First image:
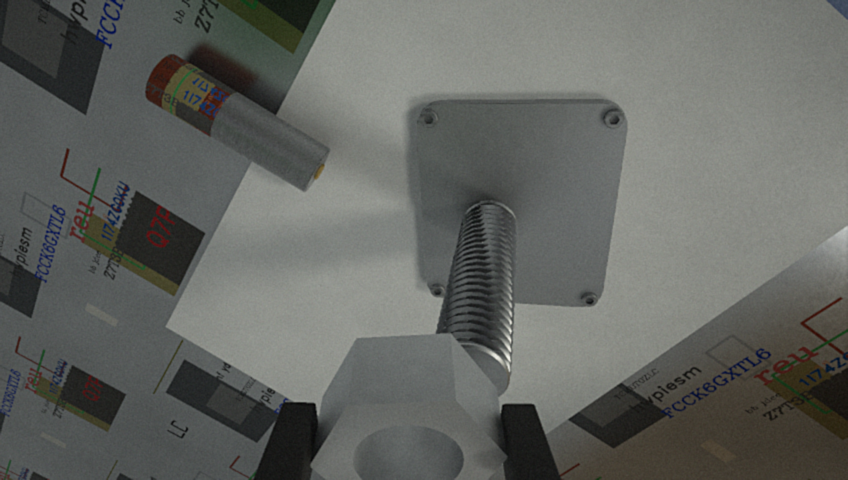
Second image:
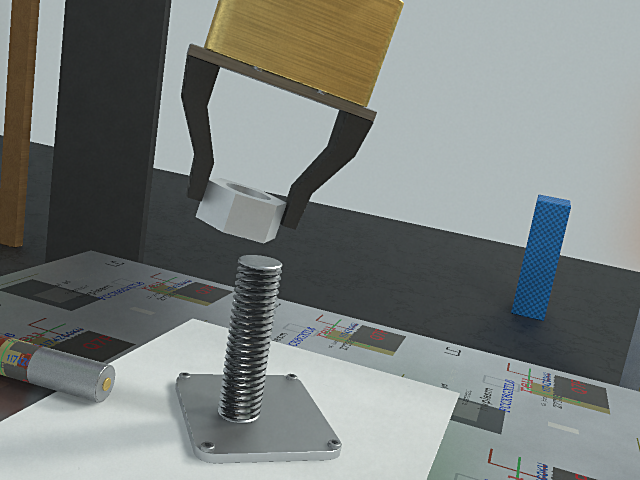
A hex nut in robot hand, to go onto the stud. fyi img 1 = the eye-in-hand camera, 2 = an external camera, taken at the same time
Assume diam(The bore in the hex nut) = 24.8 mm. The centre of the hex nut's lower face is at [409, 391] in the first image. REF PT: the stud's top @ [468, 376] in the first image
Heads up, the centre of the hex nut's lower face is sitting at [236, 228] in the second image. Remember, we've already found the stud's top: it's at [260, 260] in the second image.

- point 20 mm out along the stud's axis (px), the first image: [460, 435]
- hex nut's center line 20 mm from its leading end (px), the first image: [408, 460]
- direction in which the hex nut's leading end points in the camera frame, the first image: [-0.01, -0.54, 0.84]
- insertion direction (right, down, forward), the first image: [0.17, -0.52, 0.84]
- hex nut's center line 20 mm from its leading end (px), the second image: [248, 192]
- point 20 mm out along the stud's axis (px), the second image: [266, 223]
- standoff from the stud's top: 14.7 mm
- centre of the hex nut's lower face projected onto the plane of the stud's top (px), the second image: [232, 254]
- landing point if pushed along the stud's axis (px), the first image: [419, 351]
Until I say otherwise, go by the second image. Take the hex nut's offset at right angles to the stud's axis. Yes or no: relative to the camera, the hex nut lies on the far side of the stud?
Yes
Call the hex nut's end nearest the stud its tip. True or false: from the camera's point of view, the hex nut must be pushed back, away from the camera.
False
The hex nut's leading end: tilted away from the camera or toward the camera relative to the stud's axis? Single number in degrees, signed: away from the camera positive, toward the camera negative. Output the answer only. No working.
-2
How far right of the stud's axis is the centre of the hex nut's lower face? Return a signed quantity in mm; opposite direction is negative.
-15.2
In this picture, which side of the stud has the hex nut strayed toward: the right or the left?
It has strayed toward the left.
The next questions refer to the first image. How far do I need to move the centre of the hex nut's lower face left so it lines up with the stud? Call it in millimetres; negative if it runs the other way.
-14.8
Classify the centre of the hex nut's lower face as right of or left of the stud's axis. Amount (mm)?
left, 14.8 mm
